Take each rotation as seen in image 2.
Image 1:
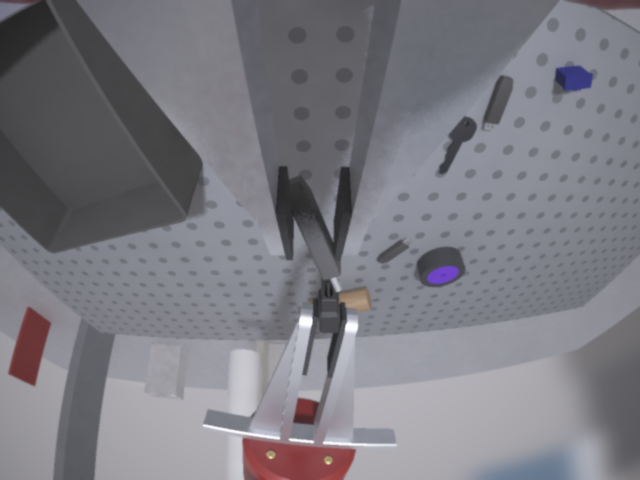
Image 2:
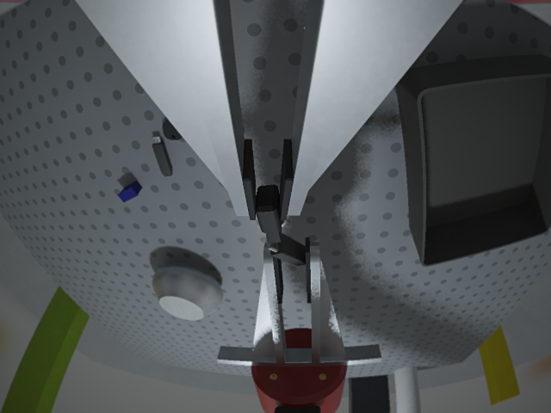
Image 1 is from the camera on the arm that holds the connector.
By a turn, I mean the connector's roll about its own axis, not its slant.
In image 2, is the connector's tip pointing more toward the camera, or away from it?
toward
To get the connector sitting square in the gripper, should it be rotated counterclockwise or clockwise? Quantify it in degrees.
clockwise, 4.3°
